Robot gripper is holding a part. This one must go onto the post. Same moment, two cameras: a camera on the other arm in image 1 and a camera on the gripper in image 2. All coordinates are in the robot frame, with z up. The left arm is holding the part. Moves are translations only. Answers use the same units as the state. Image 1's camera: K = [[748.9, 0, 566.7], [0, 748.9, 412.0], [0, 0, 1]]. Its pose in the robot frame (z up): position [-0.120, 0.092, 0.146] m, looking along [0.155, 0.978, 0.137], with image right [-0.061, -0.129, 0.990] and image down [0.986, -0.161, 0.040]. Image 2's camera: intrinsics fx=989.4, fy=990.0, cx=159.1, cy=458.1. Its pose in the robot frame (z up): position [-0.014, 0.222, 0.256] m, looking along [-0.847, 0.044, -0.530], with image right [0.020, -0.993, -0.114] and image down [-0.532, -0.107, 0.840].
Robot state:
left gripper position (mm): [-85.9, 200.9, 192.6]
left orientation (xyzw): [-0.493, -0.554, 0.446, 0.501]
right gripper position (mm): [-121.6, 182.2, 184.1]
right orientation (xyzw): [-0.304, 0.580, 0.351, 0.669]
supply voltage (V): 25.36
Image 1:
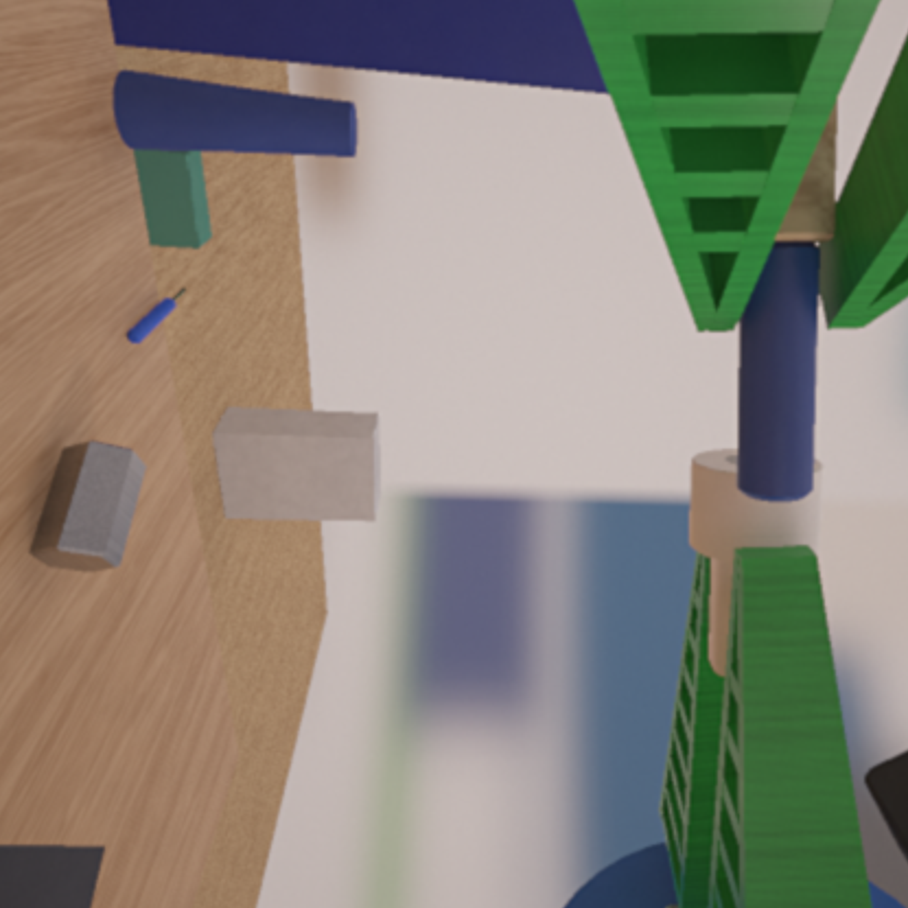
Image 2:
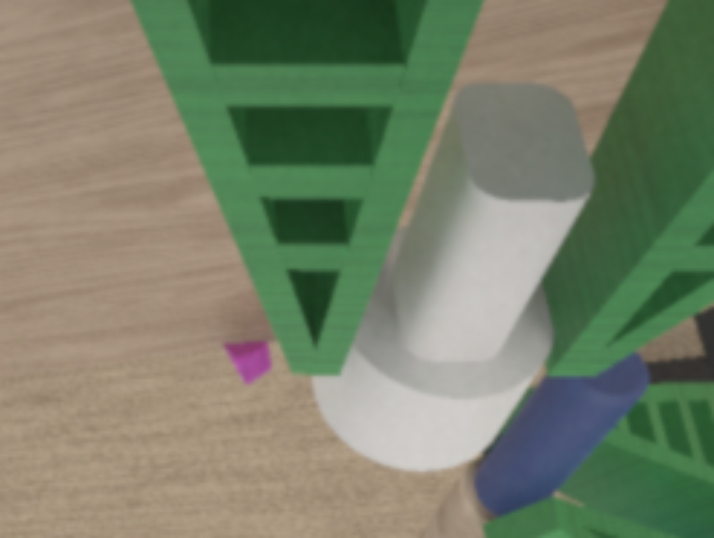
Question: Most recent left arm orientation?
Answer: [-0.493, -0.554, 0.446, 0.501]
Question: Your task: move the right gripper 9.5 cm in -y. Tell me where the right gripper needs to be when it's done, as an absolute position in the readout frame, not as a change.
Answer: [-121.6, 87.2, 184.1]
